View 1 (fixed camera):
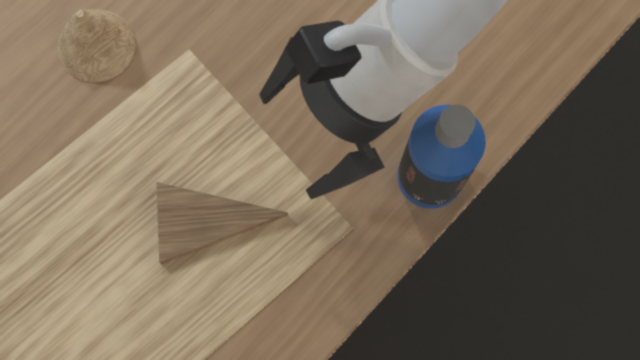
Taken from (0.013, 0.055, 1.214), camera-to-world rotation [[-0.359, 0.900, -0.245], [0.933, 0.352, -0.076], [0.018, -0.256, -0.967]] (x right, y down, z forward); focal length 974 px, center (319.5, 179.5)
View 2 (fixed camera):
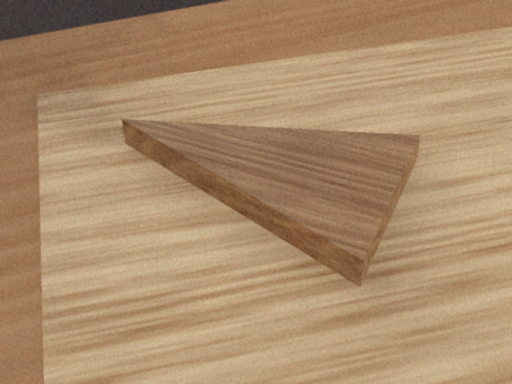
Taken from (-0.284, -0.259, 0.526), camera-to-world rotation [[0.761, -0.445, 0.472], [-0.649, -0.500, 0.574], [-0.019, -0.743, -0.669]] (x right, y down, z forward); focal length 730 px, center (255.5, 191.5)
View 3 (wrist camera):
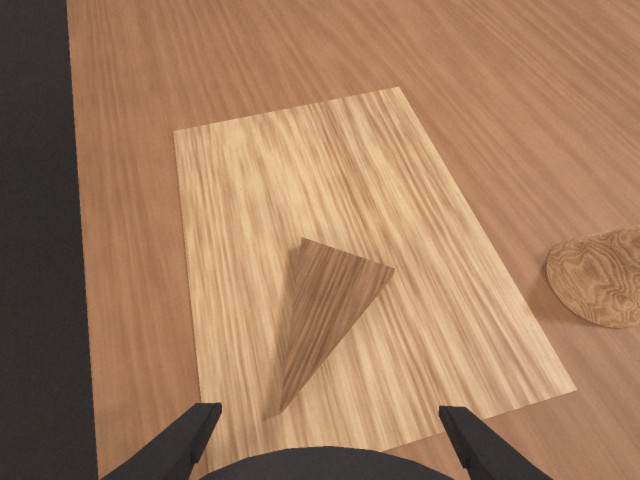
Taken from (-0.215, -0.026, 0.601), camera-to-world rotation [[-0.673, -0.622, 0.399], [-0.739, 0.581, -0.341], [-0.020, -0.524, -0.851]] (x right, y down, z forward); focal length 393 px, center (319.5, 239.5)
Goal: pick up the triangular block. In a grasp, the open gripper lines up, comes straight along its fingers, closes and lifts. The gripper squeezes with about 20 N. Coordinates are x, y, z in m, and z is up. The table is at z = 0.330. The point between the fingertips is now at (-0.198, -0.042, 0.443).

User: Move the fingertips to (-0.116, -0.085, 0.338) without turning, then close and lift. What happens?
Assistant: A finger hits the triangular block on the way in.

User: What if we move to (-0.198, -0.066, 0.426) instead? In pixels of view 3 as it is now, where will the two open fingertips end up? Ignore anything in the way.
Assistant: (278, 372) and (465, 374)

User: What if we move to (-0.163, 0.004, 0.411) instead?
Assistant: (108, 430) and (290, 433)

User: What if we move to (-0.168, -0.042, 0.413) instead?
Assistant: (199, 366) and (372, 368)

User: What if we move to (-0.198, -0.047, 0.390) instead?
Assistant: (255, 416) and (420, 418)
